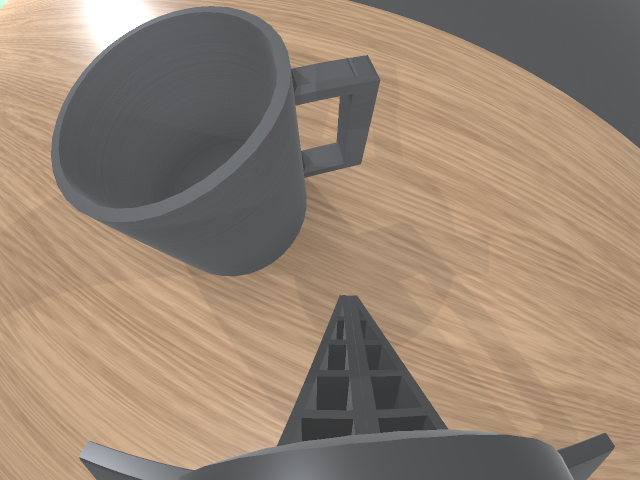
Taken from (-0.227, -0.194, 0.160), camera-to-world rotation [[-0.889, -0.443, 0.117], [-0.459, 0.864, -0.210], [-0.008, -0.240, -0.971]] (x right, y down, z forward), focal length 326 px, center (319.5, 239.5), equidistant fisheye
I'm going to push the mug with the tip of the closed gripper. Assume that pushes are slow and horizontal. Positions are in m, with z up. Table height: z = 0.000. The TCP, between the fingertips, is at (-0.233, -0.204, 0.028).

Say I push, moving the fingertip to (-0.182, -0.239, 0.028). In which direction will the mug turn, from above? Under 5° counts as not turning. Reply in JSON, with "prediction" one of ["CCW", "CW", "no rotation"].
{"prediction": "CCW"}

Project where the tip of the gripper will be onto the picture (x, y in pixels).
(278, 177)

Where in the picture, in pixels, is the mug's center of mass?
(222, 165)

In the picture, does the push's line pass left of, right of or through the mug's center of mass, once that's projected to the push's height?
Right of it

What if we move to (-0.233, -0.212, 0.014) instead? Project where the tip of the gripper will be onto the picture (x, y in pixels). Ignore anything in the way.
(353, 289)

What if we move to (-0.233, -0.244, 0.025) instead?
(387, 221)
